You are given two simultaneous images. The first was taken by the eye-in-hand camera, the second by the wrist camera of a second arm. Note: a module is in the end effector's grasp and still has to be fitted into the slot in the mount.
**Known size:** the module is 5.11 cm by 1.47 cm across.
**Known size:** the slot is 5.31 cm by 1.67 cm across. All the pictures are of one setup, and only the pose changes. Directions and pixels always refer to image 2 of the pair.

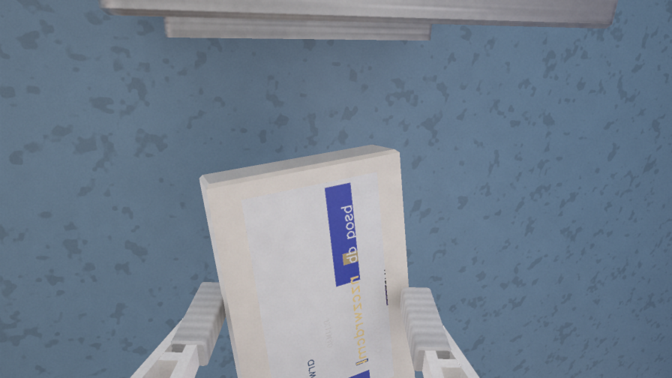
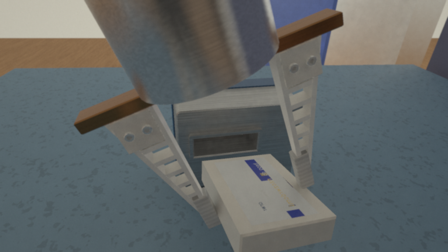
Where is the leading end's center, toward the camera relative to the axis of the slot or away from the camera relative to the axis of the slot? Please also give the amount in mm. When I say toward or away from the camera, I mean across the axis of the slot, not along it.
2.5 mm toward
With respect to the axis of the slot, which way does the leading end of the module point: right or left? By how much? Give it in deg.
7.7° left
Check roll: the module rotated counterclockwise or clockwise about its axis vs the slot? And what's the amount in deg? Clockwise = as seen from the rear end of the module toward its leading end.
3.5° clockwise
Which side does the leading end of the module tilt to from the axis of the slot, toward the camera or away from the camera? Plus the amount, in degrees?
6.9° away
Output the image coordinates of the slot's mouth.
(226, 145)
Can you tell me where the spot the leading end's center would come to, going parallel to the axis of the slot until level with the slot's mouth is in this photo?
(226, 142)

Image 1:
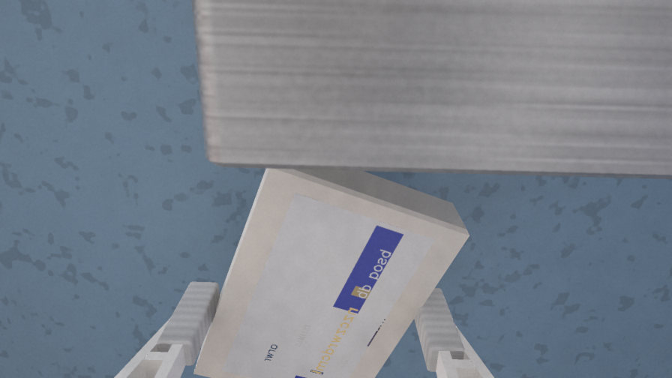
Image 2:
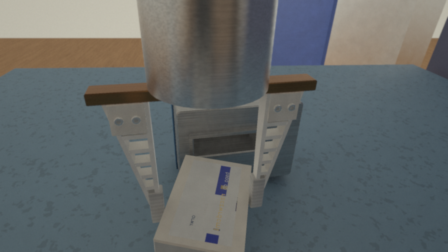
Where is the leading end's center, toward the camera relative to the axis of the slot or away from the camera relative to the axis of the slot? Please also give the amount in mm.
5.7 mm away
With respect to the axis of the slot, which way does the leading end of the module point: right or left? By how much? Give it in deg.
21.5° right
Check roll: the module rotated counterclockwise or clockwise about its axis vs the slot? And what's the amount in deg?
3.5° clockwise
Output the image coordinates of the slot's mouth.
(226, 145)
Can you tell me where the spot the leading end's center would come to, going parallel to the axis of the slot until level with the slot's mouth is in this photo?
(214, 155)

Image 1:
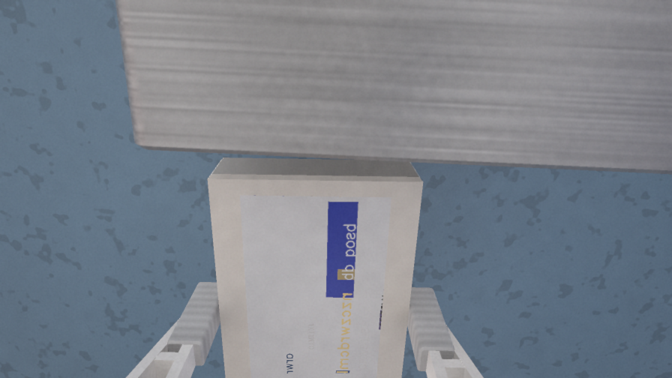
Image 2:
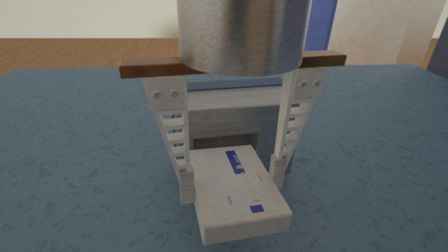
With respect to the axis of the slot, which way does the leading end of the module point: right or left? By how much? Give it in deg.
1.3° left
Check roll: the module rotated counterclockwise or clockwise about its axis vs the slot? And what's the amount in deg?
2.0° clockwise
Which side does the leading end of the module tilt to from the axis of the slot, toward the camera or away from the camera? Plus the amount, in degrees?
0.1° away
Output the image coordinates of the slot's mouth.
(226, 145)
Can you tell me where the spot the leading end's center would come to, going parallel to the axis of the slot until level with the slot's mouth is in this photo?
(216, 148)

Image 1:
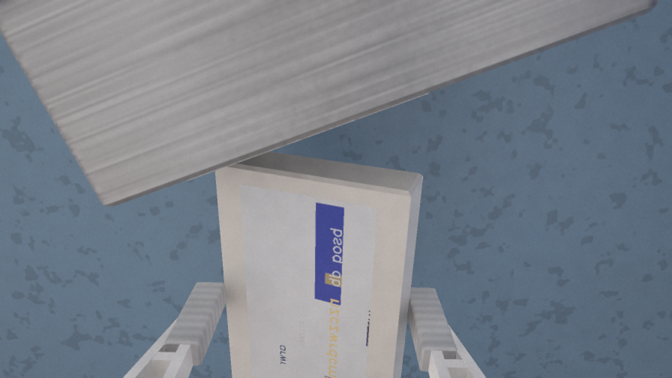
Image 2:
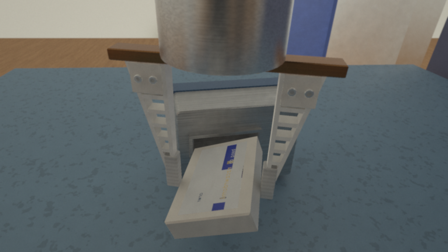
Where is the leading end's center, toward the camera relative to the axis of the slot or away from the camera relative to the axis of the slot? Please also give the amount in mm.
2.8 mm toward
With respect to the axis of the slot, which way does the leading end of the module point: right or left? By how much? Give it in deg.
20.9° right
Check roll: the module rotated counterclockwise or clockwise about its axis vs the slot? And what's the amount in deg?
20.8° counterclockwise
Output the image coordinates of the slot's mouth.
(226, 145)
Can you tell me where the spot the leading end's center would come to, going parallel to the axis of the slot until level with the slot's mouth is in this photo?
(225, 142)

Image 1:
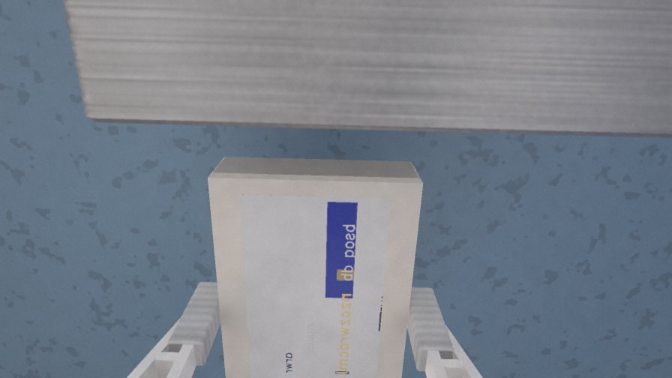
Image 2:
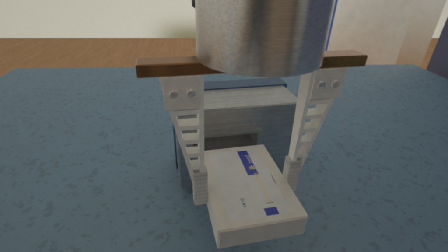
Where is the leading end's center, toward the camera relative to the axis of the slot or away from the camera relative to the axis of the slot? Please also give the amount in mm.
0.0 mm
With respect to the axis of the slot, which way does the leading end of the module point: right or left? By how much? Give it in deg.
0.0°
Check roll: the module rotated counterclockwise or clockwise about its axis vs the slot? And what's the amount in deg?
0.0°
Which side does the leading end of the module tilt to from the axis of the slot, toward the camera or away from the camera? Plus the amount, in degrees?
0.0°
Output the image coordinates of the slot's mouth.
(226, 145)
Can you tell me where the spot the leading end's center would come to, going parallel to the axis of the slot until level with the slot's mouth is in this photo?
(226, 145)
